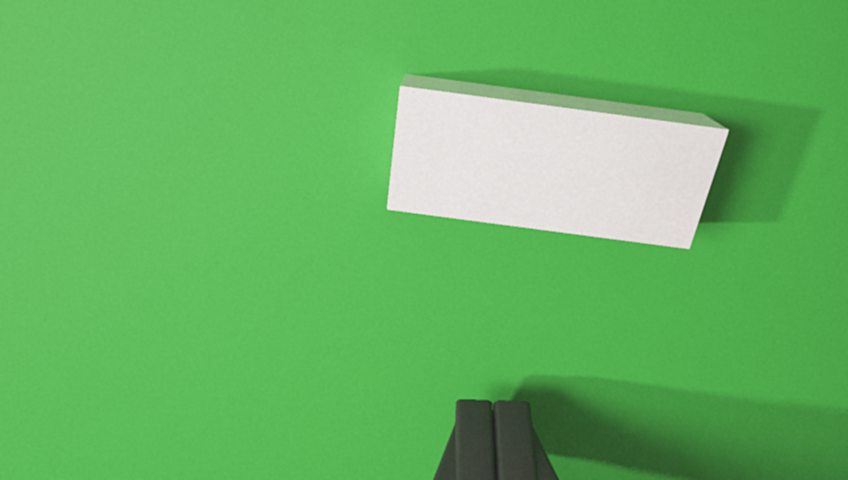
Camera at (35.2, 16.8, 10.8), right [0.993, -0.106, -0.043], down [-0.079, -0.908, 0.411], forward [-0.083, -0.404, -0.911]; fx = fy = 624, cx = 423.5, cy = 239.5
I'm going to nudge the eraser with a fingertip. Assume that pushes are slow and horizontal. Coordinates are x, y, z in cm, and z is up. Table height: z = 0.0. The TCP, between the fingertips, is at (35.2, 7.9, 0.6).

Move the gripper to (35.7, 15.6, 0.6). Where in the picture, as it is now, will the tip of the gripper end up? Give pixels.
(490, 43)

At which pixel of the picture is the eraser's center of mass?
(546, 160)

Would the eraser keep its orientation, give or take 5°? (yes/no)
no

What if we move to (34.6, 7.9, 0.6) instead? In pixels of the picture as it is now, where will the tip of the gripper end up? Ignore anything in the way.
(460, 430)
